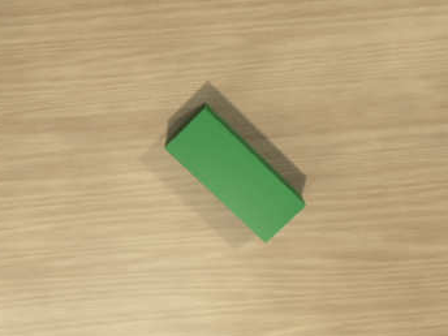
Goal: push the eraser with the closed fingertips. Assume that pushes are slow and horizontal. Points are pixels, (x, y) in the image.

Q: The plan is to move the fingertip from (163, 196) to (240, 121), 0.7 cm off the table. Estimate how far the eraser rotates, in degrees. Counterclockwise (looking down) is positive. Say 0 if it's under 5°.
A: -56
